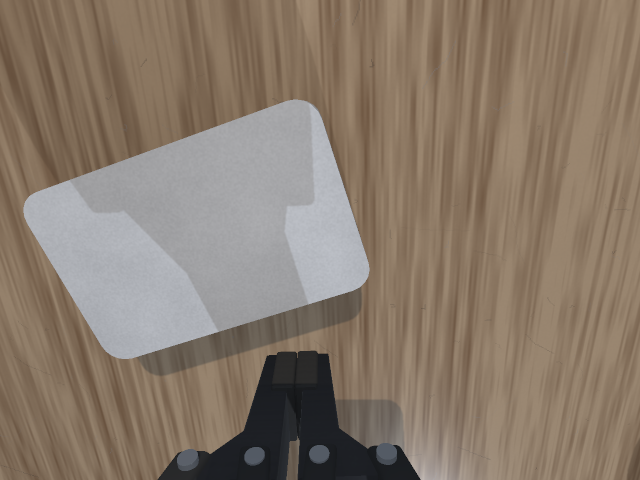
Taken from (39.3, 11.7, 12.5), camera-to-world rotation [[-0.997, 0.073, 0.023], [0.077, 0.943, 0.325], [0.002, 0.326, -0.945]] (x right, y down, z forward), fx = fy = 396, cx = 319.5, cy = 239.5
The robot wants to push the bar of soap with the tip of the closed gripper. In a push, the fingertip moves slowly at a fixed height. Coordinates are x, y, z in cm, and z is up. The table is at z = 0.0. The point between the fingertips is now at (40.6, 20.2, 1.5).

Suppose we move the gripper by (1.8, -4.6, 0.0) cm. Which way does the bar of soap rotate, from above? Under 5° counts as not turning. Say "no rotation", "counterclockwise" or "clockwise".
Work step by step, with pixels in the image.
The push goes from (298, 376) to (222, 252).
In the image, it goes mostly up.
The center of mass is at (212, 230). Projected to the push's height, it's at (209, 233).
The push's line passes through the center of mass.
Pushing up, through the center of mass, slides it with almost no turn.
Answer: no rotation
